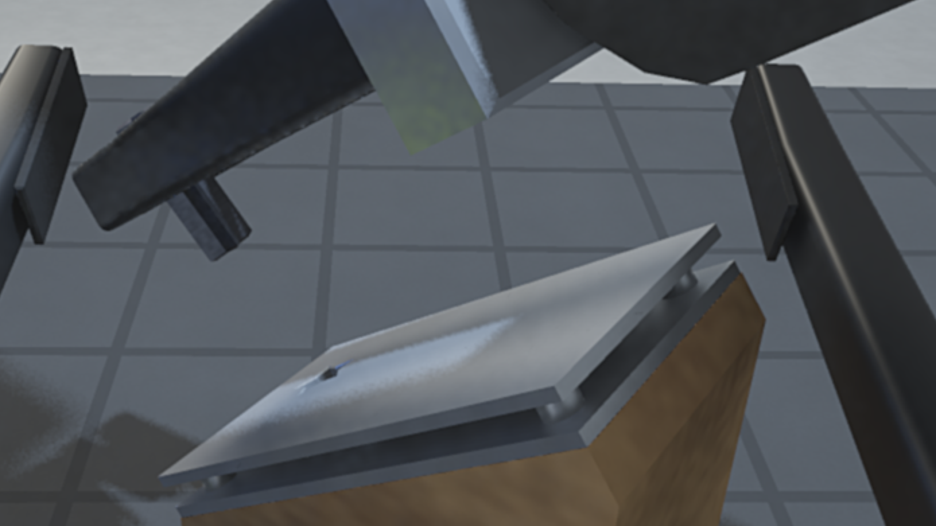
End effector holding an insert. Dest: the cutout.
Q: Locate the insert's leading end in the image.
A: (231, 248)
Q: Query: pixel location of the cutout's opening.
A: (322, 376)
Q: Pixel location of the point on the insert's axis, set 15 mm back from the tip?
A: (173, 169)
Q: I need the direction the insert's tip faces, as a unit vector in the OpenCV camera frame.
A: [0.55, 0.81, 0.21]
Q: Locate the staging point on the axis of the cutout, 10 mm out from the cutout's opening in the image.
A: (291, 320)
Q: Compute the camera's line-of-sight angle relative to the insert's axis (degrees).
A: 83
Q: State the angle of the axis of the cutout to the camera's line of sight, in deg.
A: 80
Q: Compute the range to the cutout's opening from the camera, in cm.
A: 17.4 cm
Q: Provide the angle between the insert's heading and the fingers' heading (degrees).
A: 89
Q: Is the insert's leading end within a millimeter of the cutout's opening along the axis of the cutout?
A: No
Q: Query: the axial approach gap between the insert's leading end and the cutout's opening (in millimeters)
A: 24.0
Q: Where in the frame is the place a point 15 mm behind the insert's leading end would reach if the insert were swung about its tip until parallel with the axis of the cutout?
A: (183, 163)
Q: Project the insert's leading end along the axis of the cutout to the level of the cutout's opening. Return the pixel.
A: (305, 381)
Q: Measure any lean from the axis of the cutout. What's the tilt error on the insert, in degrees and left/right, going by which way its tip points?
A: 7° right
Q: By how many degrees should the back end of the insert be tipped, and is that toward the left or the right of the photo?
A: 7°, toward the right.
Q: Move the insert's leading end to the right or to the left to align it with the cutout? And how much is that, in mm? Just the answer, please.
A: 2.6 mm right
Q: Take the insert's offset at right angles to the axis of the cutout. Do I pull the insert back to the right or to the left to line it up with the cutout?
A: right
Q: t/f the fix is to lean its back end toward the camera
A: false
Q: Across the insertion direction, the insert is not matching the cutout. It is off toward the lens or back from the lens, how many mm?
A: Back from the lens, 3.4 mm.
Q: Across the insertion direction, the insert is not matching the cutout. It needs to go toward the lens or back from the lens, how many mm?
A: Toward the lens, 3.4 mm.
